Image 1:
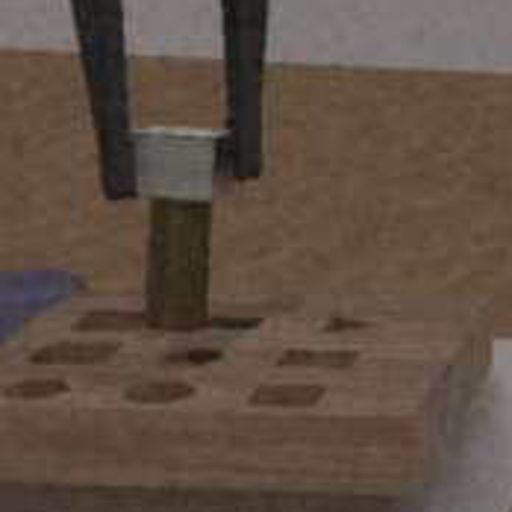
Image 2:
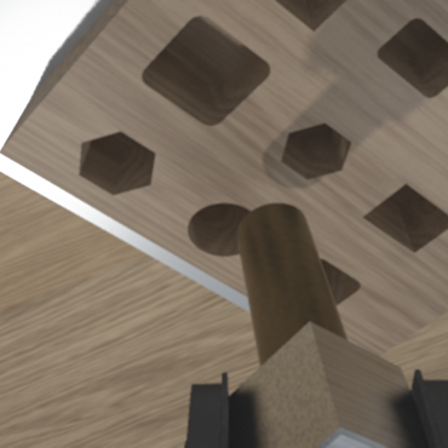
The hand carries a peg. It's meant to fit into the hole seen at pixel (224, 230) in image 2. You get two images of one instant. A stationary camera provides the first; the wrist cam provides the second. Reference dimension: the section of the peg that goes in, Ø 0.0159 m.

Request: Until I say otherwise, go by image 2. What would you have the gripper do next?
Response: Swing the peg's tail end 7.9 deg to the left and 2.9 deg further from the camera, pivoting on its tip. Move the peg 11 mm to the left and 13 mm further from the camera. Then guide it straight in.
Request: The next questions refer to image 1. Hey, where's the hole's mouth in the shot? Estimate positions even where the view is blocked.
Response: (159, 392)
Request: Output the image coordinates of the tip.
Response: (175, 326)
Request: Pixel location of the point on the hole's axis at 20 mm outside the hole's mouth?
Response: (154, 314)
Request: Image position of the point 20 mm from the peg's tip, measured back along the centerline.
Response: (178, 248)
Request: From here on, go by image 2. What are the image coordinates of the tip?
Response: (272, 231)
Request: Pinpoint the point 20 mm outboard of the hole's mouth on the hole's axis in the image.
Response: (222, 303)
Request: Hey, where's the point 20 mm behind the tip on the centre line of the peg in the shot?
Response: (293, 311)
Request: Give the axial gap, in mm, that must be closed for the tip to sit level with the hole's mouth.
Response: 12 mm
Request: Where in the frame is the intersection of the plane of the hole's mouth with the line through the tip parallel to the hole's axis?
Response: (269, 191)
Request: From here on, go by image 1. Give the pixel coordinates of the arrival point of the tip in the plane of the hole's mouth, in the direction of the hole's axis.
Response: (177, 373)
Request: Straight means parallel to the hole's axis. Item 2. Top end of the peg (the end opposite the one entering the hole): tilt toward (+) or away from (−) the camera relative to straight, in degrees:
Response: -5.9°
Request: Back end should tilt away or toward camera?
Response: toward
